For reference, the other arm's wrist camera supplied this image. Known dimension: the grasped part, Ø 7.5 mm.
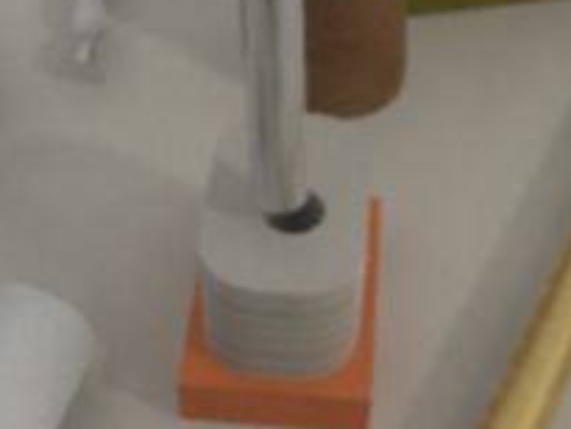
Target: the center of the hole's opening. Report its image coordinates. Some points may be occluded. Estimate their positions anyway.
(293, 209)
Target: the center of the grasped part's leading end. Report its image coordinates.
(279, 201)
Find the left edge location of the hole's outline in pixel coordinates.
(263, 209)
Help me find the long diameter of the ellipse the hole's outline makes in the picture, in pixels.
60 px
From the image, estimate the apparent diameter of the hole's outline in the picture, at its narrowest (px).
44 px
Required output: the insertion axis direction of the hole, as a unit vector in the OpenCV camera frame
[-0.01, 0.69, 0.72]
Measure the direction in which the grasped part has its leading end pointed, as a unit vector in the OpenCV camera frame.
[0.03, 0.86, 0.51]
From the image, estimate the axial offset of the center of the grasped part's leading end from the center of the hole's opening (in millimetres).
2.6 mm
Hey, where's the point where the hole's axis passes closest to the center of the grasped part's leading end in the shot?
(293, 196)
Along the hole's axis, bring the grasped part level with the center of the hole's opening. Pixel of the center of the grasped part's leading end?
(279, 215)
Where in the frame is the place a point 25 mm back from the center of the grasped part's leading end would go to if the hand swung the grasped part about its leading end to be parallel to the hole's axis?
(280, 55)
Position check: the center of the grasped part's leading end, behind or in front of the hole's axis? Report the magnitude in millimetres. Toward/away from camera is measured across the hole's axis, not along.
In front, 1.1 mm
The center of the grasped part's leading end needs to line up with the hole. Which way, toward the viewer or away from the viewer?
Away
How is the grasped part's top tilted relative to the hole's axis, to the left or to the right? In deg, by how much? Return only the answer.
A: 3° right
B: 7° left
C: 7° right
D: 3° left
D
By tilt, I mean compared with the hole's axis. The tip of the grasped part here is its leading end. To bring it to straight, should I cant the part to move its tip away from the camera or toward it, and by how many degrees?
Tip away from the camera, 15°
